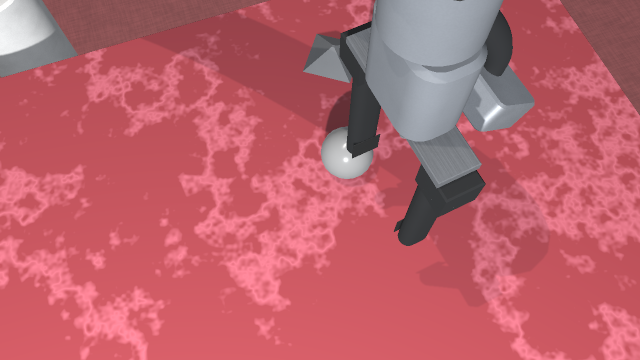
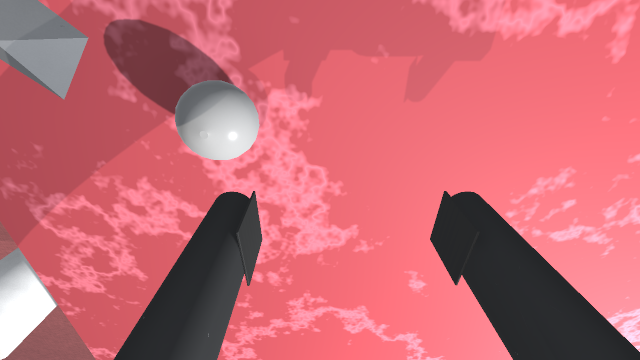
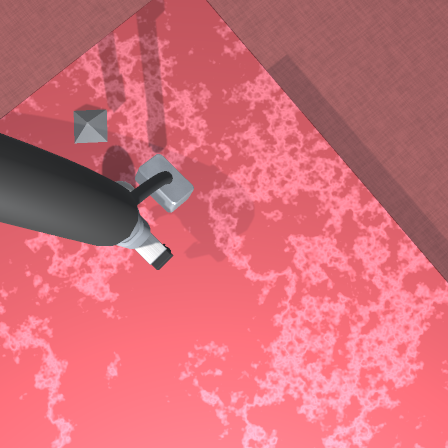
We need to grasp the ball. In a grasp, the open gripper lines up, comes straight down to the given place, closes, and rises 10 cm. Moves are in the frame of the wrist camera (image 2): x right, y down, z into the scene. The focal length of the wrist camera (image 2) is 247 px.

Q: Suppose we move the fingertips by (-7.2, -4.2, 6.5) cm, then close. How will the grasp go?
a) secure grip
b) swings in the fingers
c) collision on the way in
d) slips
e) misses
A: a
